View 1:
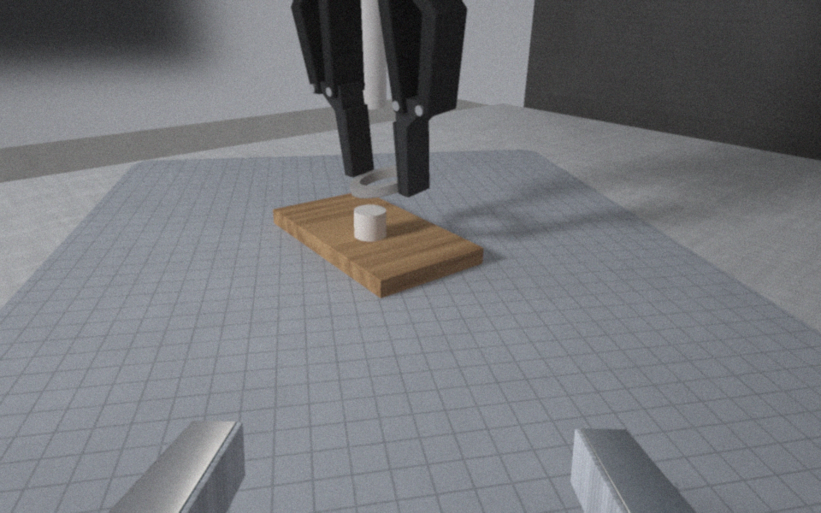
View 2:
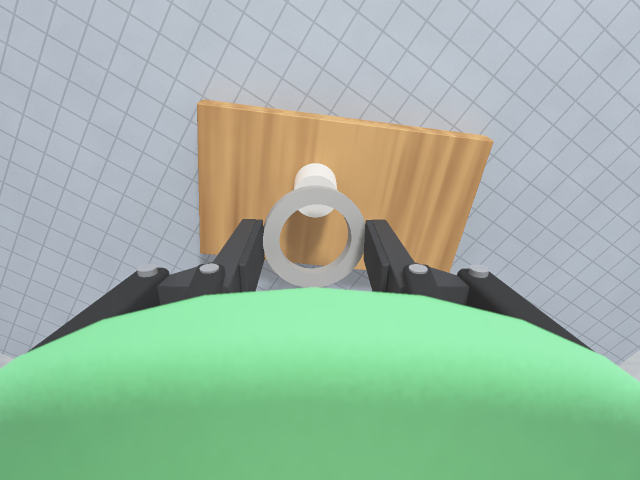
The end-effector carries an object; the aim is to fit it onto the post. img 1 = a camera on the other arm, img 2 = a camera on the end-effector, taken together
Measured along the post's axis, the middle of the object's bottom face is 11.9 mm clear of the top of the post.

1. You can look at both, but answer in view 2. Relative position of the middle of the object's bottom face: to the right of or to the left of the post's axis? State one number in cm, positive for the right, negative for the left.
-0.1
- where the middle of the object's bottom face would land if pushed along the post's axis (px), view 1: (385, 206)
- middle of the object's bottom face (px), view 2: (313, 235)
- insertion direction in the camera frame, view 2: [-0.01, -0.48, 0.88]
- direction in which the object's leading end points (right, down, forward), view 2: [-0.17, -0.32, 0.93]
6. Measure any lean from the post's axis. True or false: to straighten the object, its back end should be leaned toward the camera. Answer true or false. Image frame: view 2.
false
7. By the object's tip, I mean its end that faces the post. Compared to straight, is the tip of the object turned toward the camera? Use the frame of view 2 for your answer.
No
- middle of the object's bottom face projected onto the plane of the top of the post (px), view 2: (313, 221)
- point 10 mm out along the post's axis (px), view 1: (369, 192)
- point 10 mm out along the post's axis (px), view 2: (315, 207)
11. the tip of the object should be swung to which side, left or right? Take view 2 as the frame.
right
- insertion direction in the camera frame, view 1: [-0.02, 0.91, 0.42]
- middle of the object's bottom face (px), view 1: (385, 185)
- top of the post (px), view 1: (370, 210)
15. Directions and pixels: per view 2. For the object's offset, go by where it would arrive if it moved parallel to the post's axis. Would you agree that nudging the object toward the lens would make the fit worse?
No
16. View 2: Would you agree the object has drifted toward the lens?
No
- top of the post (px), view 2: (315, 197)
